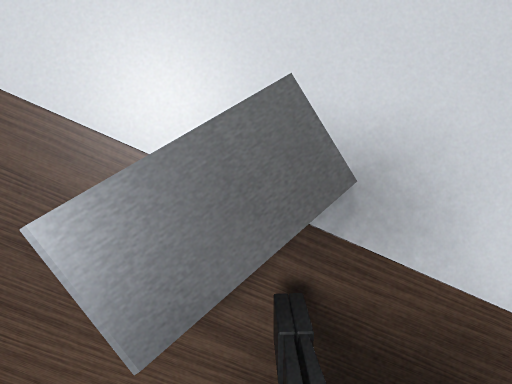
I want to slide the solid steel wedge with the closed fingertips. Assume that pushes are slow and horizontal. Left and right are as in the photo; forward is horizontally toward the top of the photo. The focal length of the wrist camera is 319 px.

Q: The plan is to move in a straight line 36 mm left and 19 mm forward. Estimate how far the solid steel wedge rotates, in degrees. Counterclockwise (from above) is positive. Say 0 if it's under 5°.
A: -21
